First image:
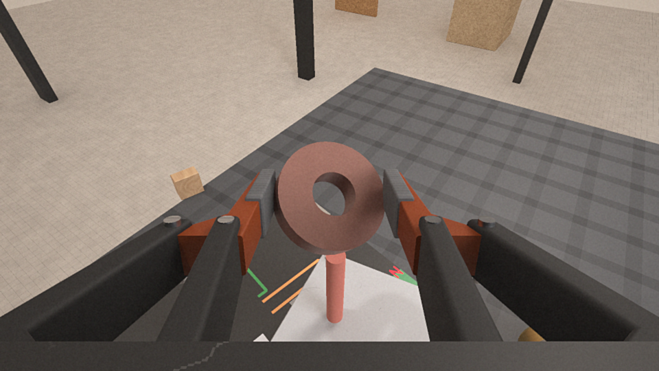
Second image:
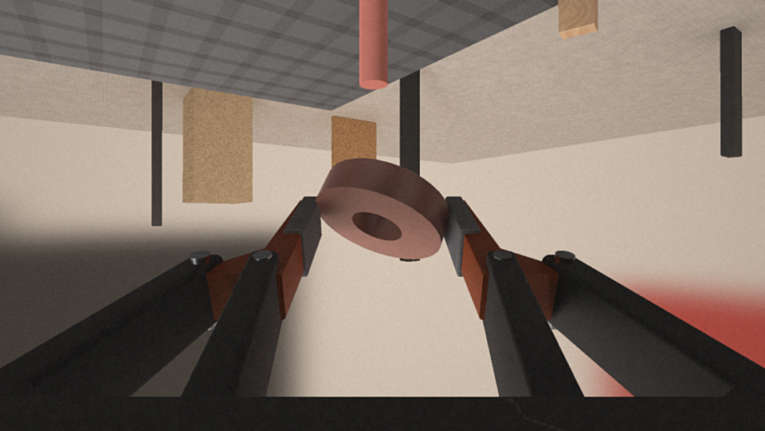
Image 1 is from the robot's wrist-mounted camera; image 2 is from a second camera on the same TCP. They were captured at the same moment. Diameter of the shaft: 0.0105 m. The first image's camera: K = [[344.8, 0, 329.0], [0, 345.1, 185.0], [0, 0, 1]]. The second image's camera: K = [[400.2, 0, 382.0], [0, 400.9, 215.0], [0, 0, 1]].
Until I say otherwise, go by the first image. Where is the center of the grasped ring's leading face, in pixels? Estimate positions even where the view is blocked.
[325, 201]
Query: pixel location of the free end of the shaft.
[335, 255]
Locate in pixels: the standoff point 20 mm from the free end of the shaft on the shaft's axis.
[336, 230]
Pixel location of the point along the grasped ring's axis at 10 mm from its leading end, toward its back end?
[333, 194]
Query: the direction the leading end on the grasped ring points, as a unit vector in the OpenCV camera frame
[-0.33, 0.32, 0.89]
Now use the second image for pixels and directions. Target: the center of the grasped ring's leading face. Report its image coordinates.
[387, 199]
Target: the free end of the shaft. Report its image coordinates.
[373, 84]
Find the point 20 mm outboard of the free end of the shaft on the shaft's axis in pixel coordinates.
[373, 139]
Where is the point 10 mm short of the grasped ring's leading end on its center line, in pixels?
[378, 222]
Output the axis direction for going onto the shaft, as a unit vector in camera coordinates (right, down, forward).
[0.00, -1.00, 0.00]
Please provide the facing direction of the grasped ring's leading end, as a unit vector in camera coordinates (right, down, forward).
[0.33, -0.83, 0.45]
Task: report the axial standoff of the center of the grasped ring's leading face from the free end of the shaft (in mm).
42.3 mm
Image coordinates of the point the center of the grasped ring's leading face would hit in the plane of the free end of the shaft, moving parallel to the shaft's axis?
[387, 82]
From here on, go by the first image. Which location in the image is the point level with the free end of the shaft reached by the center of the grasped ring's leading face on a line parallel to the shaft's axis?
[325, 260]
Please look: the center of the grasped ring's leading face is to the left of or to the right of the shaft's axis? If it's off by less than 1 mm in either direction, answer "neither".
Left
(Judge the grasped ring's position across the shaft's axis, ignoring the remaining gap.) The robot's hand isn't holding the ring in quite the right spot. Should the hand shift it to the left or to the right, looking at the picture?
It should shift it to the right.
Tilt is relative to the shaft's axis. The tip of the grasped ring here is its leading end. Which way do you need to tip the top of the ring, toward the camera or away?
away
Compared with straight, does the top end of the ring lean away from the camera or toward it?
toward
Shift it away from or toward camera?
Away
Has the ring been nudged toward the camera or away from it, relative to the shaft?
Toward it
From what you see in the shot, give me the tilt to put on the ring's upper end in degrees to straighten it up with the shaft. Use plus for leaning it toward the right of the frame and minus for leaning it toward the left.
-19°
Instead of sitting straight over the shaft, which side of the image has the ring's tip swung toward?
Left
